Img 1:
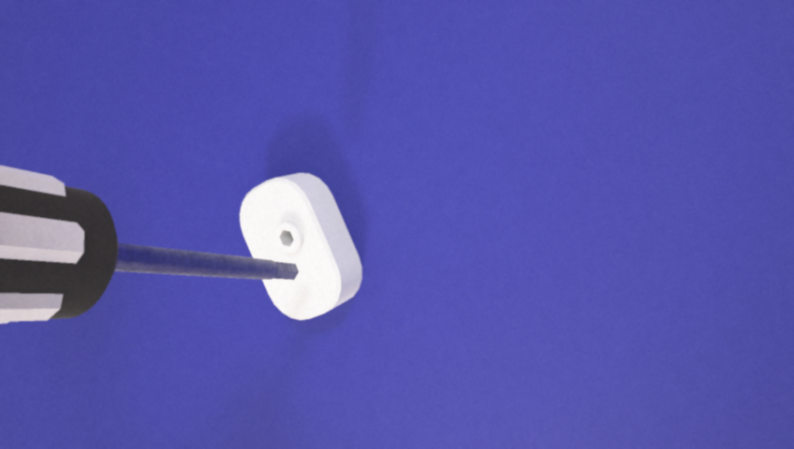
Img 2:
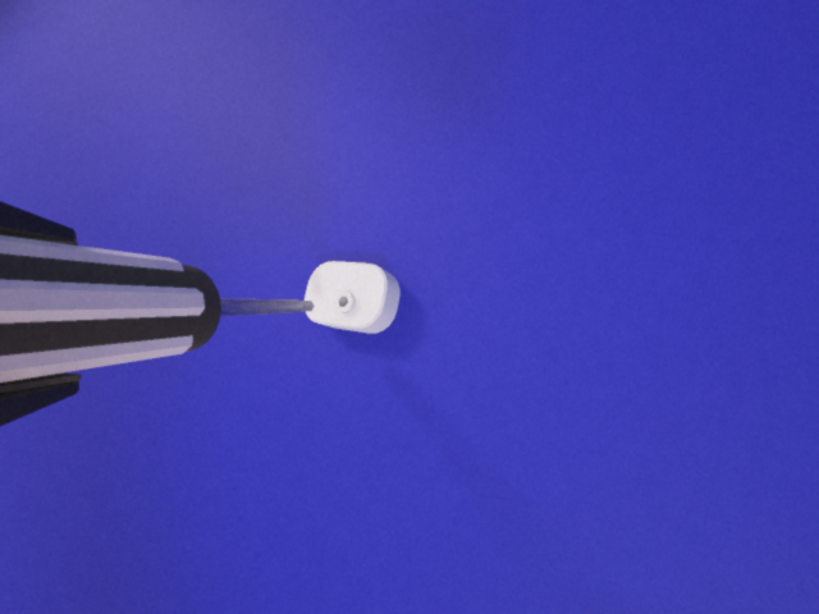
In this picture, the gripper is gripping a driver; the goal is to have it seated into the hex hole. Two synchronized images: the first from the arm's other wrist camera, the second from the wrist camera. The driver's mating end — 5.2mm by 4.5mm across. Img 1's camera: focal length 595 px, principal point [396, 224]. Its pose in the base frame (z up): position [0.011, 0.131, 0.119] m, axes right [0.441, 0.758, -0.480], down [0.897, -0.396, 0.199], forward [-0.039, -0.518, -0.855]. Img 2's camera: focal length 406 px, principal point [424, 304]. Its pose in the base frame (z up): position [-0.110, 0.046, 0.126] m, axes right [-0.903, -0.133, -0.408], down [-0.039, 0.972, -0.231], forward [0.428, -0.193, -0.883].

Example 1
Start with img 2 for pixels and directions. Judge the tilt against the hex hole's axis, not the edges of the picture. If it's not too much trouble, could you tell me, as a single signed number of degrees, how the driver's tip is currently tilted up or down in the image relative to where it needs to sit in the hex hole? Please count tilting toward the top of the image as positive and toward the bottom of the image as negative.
+9°
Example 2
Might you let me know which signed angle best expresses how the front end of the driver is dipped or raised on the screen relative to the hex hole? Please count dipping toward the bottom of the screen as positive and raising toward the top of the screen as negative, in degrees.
-9°
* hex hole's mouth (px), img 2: [343, 301]
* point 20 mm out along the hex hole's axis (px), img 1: [237, 255]
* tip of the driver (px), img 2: [309, 306]
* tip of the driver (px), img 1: [291, 271]
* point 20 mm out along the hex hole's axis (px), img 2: [312, 288]
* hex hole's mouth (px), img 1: [286, 238]
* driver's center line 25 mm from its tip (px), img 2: [275, 306]
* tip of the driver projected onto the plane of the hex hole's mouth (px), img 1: [312, 263]
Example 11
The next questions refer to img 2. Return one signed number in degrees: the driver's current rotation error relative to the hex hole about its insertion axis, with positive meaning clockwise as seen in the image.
-8
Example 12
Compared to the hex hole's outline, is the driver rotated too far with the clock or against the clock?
against
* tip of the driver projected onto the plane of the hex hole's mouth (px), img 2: [323, 310]
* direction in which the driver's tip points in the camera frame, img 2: [0.19, 0.00, 0.98]
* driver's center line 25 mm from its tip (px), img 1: [231, 266]
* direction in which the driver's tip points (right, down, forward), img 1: [0.39, 0.12, 0.91]
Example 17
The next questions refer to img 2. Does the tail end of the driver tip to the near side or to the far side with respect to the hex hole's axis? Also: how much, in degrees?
17 deg to the near side
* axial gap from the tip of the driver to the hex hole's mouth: 9.1 mm
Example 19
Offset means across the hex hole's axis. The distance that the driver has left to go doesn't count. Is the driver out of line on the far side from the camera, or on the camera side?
On the far side from the camera, 8.3 mm.
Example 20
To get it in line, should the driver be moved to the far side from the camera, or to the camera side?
To the camera side, 8.3 mm.
